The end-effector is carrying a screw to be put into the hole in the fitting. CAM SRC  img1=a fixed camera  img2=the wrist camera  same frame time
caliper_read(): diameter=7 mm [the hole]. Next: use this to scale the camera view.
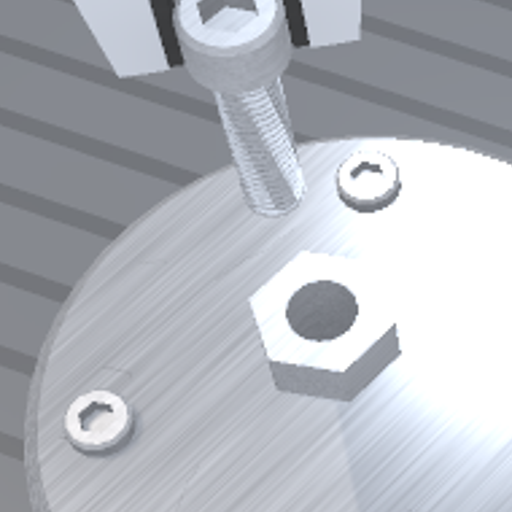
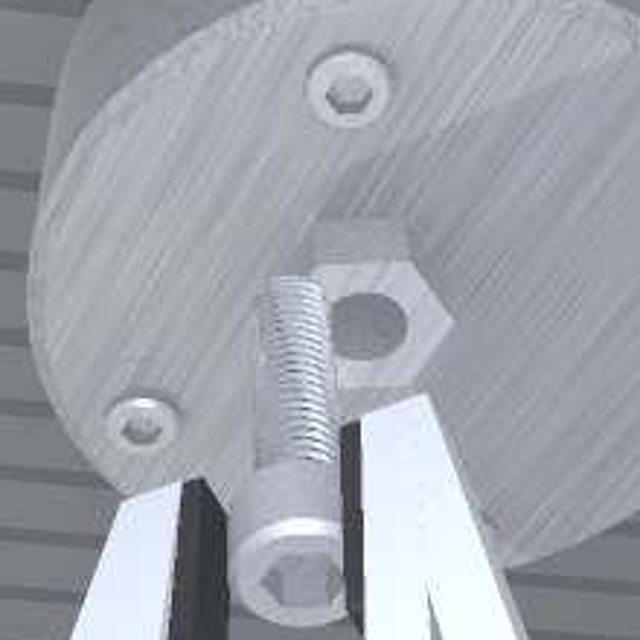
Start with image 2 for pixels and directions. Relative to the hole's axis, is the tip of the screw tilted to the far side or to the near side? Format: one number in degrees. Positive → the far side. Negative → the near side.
0
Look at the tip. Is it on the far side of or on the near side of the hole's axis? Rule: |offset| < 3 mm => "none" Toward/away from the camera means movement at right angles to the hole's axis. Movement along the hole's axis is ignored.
near side
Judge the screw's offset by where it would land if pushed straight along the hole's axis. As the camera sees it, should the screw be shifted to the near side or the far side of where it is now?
the far side
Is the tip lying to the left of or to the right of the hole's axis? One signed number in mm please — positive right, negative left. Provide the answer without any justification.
-5.5
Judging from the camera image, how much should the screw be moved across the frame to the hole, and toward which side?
5.5 mm toward the right
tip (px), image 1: (274, 193)
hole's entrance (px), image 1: (322, 310)
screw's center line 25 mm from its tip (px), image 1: (232, 27)
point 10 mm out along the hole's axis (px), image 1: (308, 254)
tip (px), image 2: (290, 305)
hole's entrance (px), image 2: (364, 327)
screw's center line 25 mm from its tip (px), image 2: (303, 550)
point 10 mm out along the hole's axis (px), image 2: (373, 409)
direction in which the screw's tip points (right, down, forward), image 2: [-0.02, -0.61, 0.79]
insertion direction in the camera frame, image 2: [-0.02, -0.61, 0.79]
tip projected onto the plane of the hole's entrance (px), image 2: (287, 249)
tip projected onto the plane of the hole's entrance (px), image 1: (285, 233)
